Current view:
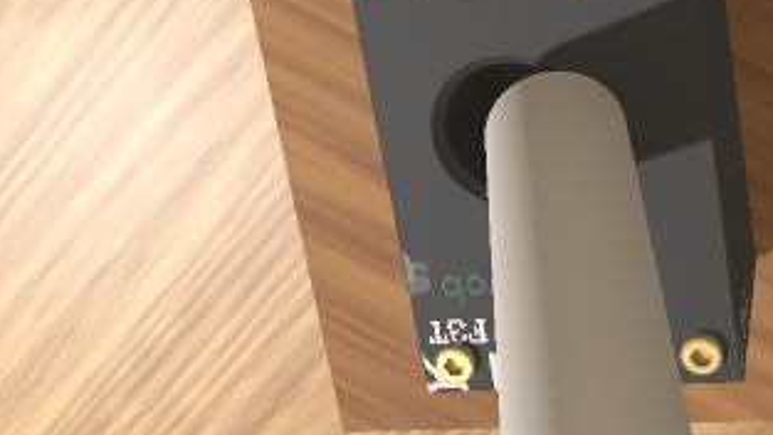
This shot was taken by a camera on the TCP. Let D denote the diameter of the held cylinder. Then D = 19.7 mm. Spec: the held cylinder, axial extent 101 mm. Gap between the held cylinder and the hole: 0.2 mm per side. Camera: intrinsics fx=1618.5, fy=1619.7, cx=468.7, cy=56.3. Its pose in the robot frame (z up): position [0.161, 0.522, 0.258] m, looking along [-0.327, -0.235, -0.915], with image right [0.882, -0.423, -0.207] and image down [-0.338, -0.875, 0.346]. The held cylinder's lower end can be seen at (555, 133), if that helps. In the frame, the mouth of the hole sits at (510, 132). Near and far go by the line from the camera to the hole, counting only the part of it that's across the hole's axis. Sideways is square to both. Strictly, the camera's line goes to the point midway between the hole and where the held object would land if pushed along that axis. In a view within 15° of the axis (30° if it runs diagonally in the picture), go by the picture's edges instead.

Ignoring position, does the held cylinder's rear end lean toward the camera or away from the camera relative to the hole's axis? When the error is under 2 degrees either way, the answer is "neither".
neither
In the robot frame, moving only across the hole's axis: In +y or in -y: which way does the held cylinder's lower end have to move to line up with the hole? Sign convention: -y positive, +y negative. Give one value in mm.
-1.2
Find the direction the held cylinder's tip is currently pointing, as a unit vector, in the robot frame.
[-0.15, 0.19, -0.97]
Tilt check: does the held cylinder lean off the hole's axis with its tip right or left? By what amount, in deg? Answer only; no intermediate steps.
left, 14 degrees
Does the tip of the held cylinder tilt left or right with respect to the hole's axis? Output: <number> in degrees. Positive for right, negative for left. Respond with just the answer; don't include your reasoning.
-14
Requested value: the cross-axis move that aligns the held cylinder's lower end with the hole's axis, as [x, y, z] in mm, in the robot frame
[-7.2, 1.2, 0.0]
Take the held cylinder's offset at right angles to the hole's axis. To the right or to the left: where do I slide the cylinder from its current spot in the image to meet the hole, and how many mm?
To the left, 5.8 mm
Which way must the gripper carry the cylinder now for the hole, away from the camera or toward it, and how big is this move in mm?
Away from the camera, 4.4 mm.
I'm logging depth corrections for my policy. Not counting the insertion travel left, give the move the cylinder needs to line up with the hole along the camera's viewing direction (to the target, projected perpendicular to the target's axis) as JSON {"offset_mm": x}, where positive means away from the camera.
{"offset_mm": 4.4}
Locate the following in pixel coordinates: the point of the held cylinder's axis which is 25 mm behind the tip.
(568, 232)
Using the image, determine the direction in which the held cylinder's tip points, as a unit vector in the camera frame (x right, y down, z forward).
[-0.02, -0.45, 0.89]
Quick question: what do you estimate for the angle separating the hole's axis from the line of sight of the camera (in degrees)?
25 degrees
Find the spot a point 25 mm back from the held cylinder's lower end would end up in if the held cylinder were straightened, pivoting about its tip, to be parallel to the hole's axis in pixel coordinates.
(524, 212)
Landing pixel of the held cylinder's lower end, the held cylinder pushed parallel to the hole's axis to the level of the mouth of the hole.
(560, 123)
